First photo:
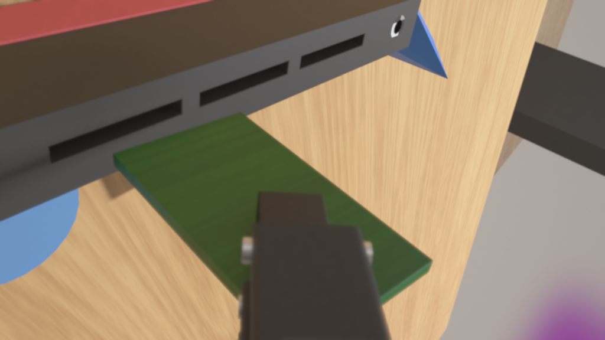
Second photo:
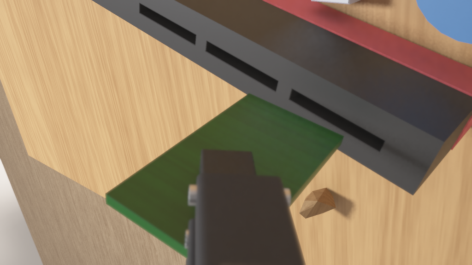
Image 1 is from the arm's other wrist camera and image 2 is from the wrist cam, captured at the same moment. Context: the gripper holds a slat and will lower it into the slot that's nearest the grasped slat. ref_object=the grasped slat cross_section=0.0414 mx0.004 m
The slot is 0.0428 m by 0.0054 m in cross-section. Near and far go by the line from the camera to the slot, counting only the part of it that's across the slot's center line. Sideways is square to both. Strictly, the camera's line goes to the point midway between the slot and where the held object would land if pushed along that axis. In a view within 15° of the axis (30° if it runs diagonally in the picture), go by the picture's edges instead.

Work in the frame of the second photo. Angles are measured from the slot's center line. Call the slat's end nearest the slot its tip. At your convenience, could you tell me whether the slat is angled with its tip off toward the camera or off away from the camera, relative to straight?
Away
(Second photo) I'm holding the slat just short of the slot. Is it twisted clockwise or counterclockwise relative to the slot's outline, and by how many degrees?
Counterclockwise, 2 degrees.
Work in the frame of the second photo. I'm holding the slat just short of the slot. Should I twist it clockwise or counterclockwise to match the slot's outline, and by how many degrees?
Clockwise, 2 degrees.
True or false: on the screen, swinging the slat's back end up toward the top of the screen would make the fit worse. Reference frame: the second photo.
False
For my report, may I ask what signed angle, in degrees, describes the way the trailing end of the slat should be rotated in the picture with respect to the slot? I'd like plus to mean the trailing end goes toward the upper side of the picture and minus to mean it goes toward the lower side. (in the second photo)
+6°
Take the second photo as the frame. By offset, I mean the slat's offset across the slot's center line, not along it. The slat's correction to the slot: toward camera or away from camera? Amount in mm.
Toward camera, 5.6 mm.
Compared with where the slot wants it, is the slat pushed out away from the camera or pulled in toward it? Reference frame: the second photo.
Pushed out
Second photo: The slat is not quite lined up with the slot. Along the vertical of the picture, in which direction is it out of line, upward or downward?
Upward
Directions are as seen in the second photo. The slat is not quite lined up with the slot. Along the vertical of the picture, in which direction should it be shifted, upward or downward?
Downward
